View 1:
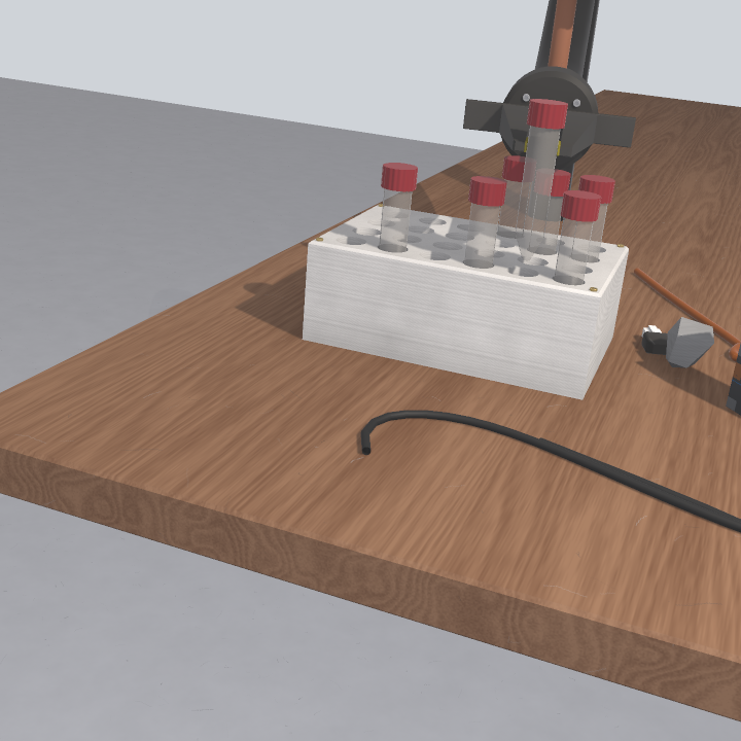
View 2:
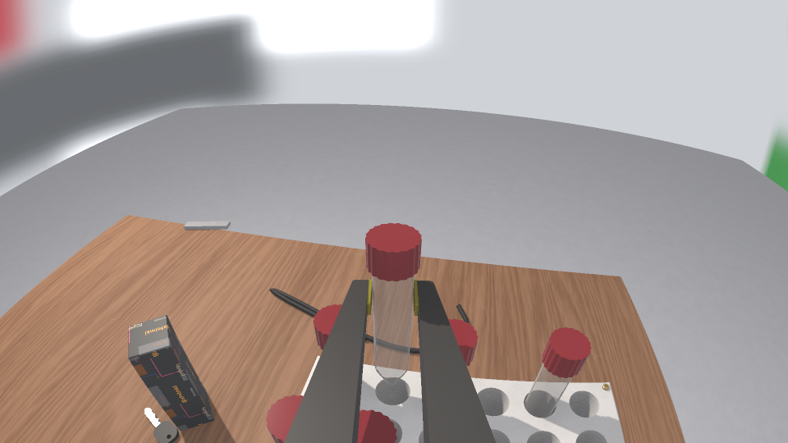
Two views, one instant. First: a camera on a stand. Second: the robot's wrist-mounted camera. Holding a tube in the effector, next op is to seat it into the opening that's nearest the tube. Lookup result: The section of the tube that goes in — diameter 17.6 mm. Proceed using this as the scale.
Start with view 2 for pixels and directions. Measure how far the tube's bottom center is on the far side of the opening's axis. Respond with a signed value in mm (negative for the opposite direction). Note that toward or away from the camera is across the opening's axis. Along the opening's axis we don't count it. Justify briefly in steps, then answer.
View 2: bottom at (391, 382), opening at (392, 390)
View 1: bottom at (525, 260), opening at (522, 271)
Let g be the gap along the axis, d the offset away from view 2's camera, and s the offset to the right in view 2
s ≈ -0.8 mm
In view 2 it looks 4.8 mm out along the axis: 0.56 g + 0.83 d = 4.8
In view 1 it looks 7.3 mm out along the axis: 0.96 g - 0.27 d + 0.01 s = 7.3
Solving: g = 7.8 mm, d = 0.5 mm
=> 0.5
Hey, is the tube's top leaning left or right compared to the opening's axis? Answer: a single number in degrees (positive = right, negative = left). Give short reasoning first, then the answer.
Bottom at (391, 382)
50 mm back along its center line: (392, 319)
If it were straight, that would be at (392, 319)
The difference has a component of 0.0 px right
At about 2.18 px/mm, that's 0.0 / 2.18 = 0.0 mm
Its top leans asin(0.0 / 50) = 0° that way
=> 0
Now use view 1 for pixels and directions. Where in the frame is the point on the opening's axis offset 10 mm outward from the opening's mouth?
(525, 256)
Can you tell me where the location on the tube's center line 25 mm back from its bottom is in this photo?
(531, 220)
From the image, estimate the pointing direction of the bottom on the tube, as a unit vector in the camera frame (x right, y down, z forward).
[-0.08, 0.92, 0.38]
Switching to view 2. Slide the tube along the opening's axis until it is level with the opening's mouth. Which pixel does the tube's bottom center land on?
(391, 390)
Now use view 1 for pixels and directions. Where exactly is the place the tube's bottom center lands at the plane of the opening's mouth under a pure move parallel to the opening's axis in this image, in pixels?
(524, 272)
